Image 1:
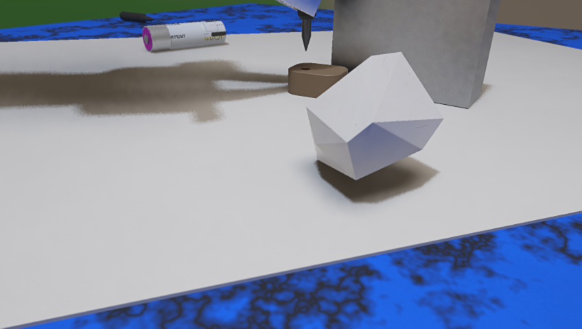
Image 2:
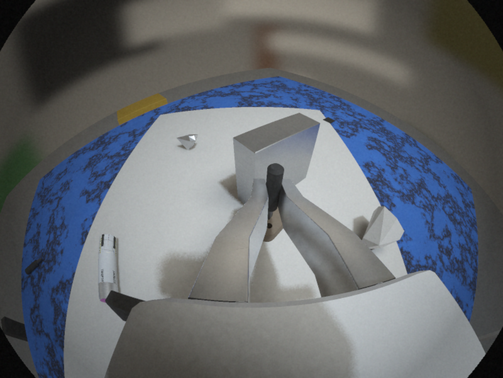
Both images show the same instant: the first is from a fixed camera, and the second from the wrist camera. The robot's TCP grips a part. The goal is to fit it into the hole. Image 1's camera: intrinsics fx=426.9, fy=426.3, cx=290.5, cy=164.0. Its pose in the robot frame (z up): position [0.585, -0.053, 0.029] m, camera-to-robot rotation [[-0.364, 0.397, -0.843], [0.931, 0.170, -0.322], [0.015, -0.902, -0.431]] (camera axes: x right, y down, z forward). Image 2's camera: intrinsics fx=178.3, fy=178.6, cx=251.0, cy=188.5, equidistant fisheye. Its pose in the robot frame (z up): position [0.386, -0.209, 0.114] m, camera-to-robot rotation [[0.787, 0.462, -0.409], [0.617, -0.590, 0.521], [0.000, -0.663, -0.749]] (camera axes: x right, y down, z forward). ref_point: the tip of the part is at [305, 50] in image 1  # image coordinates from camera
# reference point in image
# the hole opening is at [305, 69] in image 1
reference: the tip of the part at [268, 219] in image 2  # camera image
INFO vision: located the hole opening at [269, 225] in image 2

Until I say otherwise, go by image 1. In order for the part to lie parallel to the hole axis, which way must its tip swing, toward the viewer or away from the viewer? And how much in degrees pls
0 deg
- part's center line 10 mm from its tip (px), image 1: [306, 33]
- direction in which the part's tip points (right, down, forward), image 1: [-0.02, 0.90, 0.43]
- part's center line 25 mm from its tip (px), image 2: [271, 202]
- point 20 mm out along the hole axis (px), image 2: [271, 213]
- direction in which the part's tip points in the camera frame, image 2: [0.00, 0.66, 0.75]
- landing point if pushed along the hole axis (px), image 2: [267, 225]
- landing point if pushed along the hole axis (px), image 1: [305, 68]
